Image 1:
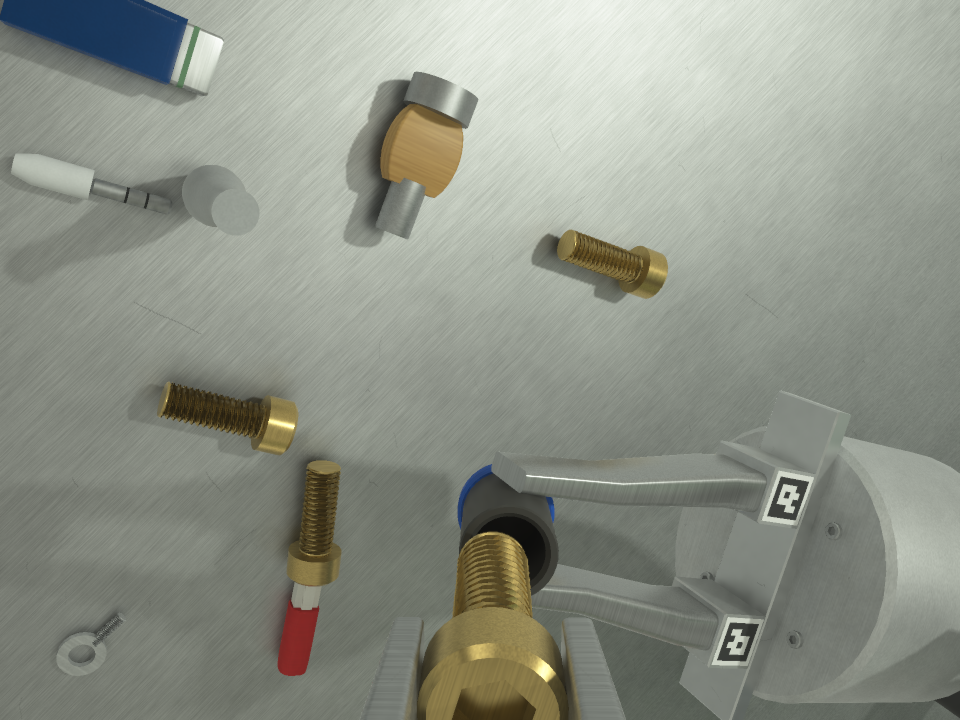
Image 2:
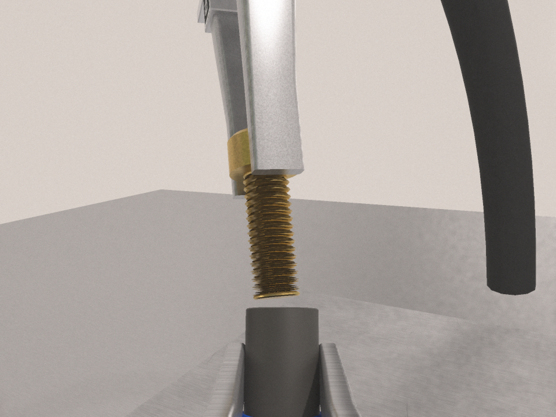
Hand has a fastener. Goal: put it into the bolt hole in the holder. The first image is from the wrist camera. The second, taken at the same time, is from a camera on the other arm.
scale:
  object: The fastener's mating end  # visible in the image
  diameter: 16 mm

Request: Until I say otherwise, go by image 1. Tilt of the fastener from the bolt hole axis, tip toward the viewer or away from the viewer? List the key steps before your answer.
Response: If it were straight, the fastener would be seen about 20° from end-on
It's seen about 26° from end-on
Its tail end leans 26 - 20 = 6° away from the viewer, so its tip points toward the viewer
=> Toward
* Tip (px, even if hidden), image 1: (492, 562)
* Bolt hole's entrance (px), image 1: (508, 553)
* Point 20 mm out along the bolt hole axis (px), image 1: (511, 587)
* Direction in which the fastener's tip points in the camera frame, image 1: [0.01, -0.22, 0.98]
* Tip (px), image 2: (276, 297)
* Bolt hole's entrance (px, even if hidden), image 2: (282, 308)
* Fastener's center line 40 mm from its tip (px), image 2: (265, 179)
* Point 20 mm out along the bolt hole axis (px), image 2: (282, 246)
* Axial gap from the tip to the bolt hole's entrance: 3.6 mm
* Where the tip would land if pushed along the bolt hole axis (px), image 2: (276, 309)
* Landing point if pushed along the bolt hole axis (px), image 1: (492, 556)
